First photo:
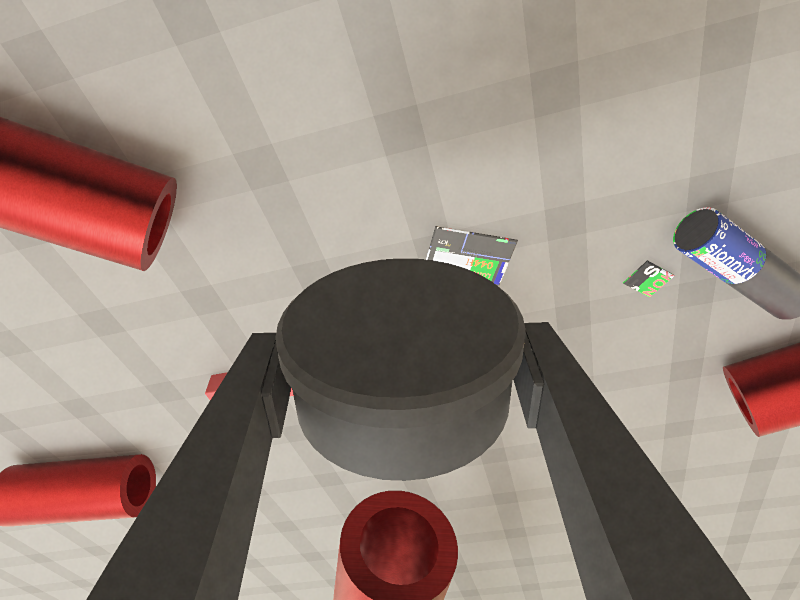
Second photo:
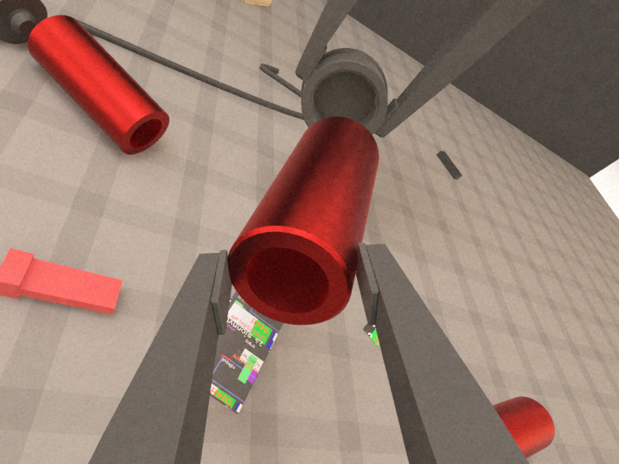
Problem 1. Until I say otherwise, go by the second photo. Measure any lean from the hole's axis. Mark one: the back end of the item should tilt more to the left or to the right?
right
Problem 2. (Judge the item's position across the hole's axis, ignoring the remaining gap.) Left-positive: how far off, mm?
3.4 mm
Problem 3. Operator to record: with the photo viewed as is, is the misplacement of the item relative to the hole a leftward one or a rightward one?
Leftward
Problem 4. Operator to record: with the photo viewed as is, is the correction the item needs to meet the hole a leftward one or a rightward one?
Rightward
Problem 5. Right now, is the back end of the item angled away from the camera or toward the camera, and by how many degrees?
Toward the camera, 3 degrees
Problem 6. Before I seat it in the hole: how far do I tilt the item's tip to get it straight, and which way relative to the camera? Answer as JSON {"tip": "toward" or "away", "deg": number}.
{"tip": "toward", "deg": 3}
